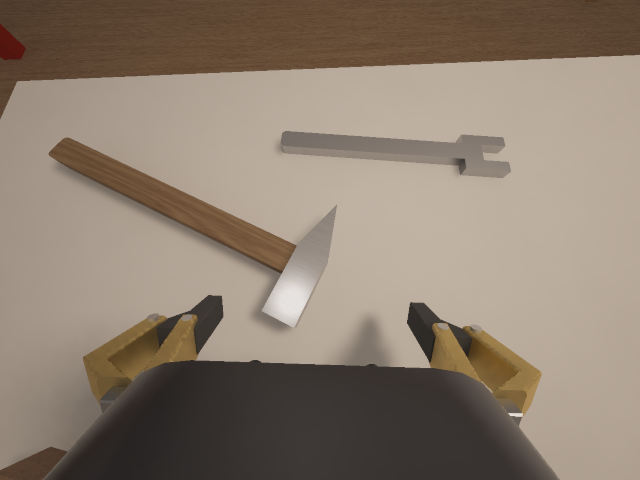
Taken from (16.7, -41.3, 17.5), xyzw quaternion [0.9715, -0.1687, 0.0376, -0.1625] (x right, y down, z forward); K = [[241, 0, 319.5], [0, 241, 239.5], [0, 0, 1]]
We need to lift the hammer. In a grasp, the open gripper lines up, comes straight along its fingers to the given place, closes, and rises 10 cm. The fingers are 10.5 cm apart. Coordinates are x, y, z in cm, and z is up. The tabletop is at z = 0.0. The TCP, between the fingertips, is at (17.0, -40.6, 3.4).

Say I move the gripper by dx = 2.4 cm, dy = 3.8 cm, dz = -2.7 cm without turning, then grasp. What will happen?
A finger hits the hammer on the way in.

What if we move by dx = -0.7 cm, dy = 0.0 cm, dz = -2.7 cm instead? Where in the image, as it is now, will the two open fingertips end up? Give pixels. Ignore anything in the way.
(226, 312) and (383, 318)

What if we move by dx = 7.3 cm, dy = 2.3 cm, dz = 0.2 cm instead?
(330, 229) and (497, 235)

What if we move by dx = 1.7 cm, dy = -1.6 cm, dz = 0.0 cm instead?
(259, 323) and (448, 330)
